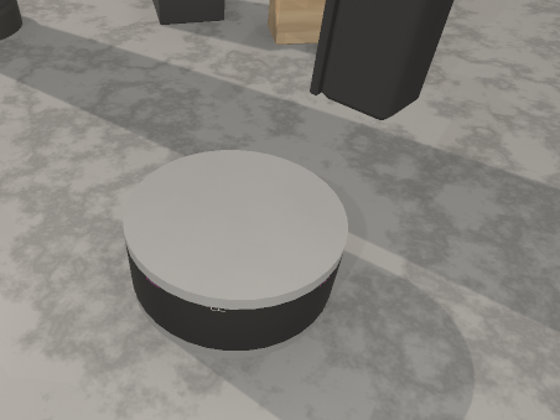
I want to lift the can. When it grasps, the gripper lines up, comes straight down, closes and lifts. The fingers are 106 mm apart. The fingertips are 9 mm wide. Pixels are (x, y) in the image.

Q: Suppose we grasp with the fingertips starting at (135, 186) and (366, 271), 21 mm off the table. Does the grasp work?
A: Yes.
